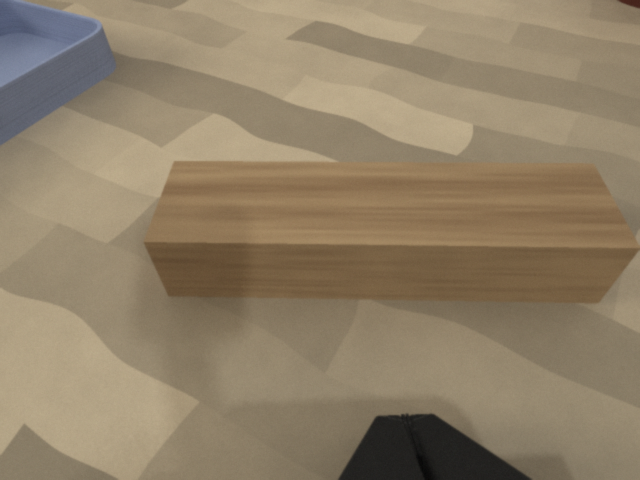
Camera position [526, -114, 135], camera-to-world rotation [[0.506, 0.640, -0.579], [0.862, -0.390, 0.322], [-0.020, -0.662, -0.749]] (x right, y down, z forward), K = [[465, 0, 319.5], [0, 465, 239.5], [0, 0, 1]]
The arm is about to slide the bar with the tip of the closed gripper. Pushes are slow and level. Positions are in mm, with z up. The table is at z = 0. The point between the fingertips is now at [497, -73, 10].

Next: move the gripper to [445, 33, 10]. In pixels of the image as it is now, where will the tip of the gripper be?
[538, 175]

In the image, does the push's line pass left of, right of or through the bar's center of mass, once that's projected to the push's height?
Right of it

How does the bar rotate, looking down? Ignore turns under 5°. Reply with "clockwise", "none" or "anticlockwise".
anticlockwise

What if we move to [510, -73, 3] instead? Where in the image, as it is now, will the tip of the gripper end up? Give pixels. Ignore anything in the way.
[432, 476]
